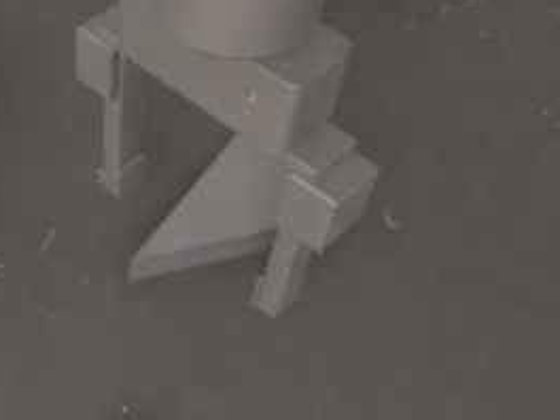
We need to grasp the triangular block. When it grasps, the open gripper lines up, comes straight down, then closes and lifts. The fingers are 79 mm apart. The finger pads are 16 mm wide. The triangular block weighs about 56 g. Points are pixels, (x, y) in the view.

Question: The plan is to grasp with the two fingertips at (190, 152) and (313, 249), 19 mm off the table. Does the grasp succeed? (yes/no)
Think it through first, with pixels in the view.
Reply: Way in: clear.
Between the pads: nothing. They close 3 mm short of it.
Answer: no
